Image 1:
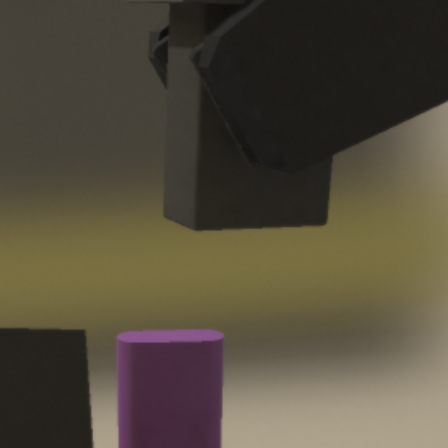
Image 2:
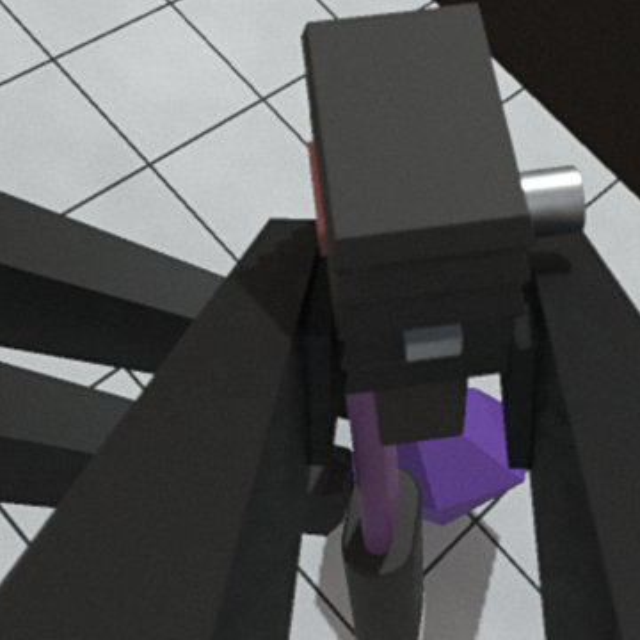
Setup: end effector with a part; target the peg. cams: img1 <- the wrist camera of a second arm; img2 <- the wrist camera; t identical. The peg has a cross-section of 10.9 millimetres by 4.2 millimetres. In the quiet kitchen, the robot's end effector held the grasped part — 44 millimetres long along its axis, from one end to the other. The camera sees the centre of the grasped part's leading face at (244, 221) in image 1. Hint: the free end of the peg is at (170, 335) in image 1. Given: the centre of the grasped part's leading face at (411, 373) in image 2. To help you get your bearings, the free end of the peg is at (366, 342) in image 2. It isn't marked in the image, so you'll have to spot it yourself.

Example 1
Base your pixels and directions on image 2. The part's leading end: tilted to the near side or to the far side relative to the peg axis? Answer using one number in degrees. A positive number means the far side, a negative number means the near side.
2

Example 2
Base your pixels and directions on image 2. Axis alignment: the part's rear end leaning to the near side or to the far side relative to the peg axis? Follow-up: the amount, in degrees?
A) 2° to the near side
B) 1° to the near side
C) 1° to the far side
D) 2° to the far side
A
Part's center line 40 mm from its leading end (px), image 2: (411, 144)
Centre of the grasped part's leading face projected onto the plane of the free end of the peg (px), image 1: (241, 316)

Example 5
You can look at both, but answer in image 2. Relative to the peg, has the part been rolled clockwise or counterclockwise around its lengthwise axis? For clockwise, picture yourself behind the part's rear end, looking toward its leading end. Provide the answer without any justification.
Counterclockwise

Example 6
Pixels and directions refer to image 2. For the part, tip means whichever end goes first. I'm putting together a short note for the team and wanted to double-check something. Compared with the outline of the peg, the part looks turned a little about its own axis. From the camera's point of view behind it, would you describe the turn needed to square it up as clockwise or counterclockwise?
Clockwise
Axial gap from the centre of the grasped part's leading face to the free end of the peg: 10.1 mm
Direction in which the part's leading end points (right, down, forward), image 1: [-0.03, 0.93, 0.37]
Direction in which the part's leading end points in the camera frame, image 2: [0.00, 0.59, 0.81]

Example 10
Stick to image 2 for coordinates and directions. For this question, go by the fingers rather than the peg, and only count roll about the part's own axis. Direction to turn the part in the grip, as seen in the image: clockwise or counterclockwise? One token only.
clockwise
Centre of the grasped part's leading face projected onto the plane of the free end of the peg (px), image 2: (412, 416)
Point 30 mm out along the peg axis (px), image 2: (352, 188)
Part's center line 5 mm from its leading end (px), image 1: (247, 172)

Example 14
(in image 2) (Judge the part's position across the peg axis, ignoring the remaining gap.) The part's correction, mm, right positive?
-4.7 mm

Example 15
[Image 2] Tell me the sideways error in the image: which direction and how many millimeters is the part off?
Right, 4.7 mm

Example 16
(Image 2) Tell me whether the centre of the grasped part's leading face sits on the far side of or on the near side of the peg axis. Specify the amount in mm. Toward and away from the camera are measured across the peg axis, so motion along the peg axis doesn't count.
Near side, 9.4 mm
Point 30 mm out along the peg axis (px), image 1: (172, 15)

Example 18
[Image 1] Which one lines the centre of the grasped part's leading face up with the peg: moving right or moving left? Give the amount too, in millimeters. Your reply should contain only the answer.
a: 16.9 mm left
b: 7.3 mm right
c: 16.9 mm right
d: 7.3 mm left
d

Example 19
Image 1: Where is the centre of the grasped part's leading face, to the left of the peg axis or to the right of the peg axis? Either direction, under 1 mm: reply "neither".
Right

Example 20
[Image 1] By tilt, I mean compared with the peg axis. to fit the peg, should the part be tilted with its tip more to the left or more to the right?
right

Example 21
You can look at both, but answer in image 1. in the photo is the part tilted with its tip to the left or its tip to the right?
left
